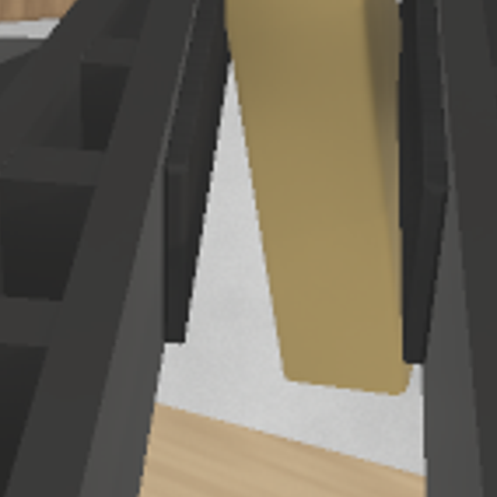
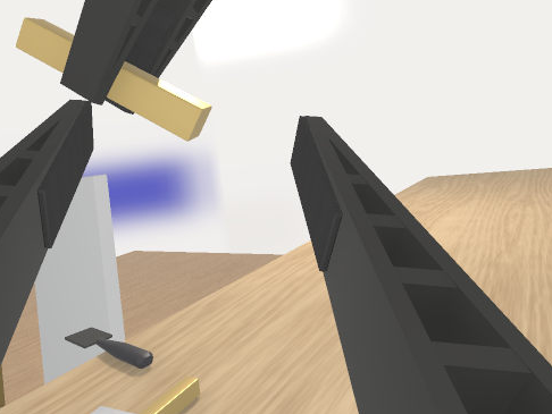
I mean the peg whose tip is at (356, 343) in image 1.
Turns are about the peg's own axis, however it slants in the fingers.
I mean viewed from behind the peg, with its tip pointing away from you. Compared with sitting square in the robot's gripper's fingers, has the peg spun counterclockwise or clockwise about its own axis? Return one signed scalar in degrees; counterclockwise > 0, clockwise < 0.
-12.6
